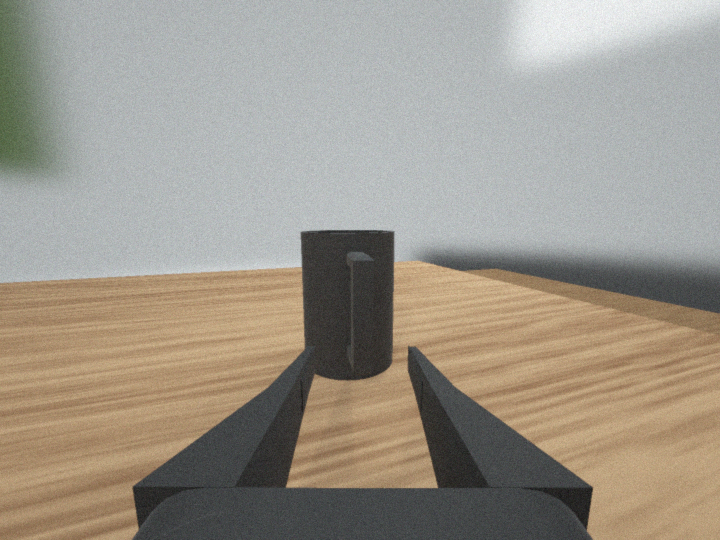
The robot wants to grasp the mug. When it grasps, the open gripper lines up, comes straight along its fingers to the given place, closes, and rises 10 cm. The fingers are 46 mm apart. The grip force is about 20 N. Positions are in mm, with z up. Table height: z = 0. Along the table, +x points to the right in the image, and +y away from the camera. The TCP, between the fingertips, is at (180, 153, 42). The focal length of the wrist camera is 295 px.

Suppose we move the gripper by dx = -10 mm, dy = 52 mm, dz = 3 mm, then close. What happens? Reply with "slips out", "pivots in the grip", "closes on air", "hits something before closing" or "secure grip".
secure grip

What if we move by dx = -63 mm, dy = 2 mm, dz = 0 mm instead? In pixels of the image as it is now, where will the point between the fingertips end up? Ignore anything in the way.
(236, 356)

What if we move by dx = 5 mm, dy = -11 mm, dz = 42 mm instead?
(371, 279)

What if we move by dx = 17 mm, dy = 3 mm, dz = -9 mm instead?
(395, 370)
